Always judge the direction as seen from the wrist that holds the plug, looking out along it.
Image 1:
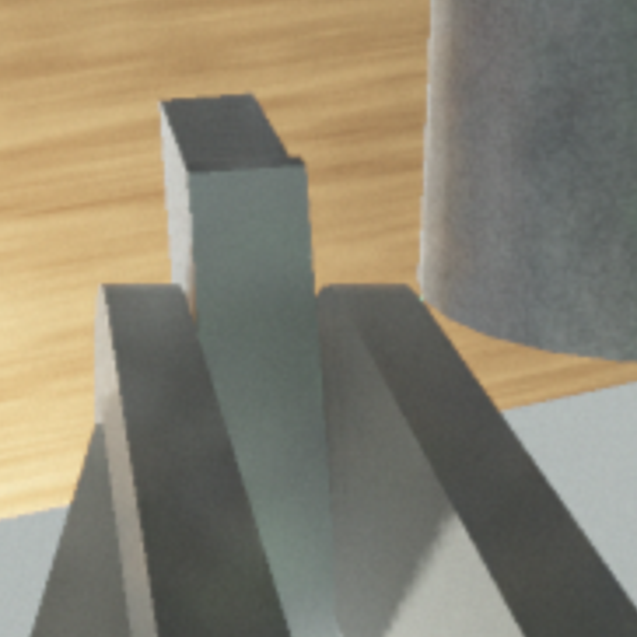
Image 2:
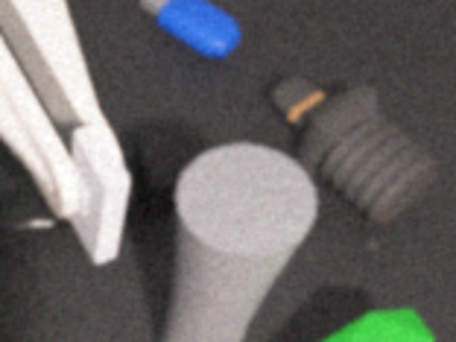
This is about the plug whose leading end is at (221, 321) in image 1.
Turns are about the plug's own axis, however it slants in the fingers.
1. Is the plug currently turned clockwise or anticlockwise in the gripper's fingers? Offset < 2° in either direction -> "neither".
anticlockwise

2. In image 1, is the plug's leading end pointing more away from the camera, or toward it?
away

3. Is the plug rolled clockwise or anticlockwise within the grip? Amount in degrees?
anticlockwise, 4°

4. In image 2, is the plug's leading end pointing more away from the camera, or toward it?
toward
